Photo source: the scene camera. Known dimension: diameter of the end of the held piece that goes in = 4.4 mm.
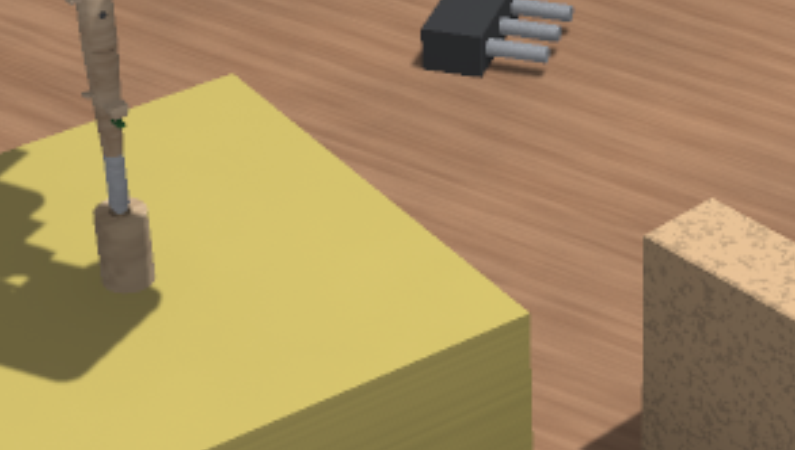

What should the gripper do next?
It's lined up and straight, so guide it straight in.
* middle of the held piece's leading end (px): [120, 210]
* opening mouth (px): [120, 211]
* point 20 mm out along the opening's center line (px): [110, 133]
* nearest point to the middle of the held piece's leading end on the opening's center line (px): [120, 210]
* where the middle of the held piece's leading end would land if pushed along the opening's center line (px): [120, 211]
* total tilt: 0°
